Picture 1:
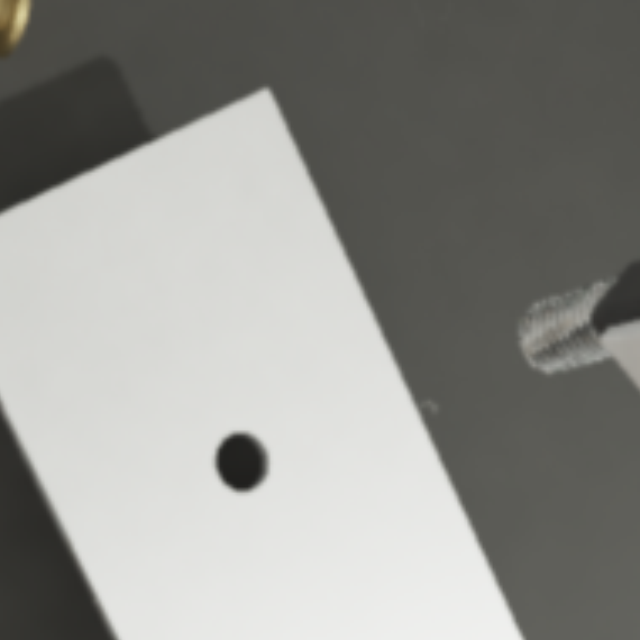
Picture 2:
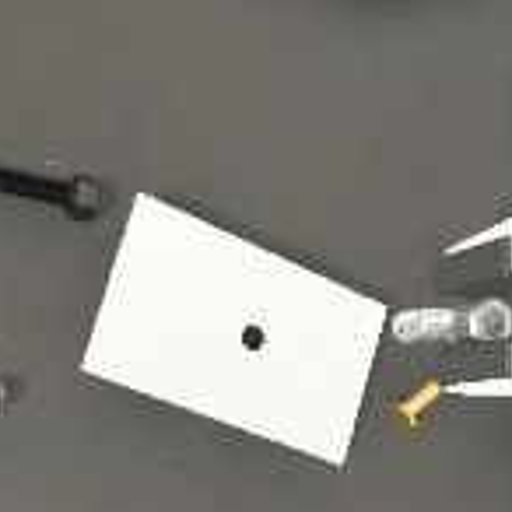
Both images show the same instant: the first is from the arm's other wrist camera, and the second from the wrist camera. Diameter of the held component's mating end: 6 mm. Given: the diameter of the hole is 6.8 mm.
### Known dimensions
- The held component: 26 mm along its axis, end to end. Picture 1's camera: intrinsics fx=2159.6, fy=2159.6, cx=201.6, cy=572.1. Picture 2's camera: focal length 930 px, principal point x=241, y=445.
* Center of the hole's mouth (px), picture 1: x=242, y=462
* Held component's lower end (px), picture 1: x=545, y=338
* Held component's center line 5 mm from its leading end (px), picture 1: x=583, y=326
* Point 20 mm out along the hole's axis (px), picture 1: x=334, y=444
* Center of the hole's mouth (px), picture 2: x=253, y=337
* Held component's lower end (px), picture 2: x=404, y=325
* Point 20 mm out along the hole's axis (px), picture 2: x=292, y=329
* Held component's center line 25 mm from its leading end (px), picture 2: x=491, y=323
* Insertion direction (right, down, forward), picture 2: [-0.43, -0.01, 0.90]
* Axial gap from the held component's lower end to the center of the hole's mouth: 57.7 mm
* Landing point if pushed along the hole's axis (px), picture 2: x=269, y=349
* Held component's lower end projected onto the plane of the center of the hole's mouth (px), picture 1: x=231, y=414
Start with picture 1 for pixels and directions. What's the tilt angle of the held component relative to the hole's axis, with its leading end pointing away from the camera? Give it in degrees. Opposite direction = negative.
-4
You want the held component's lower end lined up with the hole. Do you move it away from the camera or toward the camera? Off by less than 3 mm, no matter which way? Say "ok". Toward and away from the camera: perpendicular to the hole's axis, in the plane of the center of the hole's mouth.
ok
